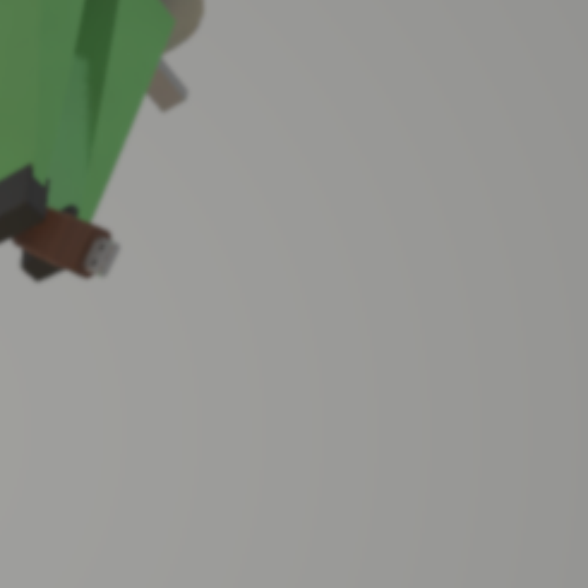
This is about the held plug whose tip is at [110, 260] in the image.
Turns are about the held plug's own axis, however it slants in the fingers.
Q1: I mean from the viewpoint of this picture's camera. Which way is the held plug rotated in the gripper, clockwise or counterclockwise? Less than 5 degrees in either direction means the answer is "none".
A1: Counterclockwise
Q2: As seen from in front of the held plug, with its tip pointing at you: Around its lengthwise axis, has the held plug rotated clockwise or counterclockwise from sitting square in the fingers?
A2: Counterclockwise
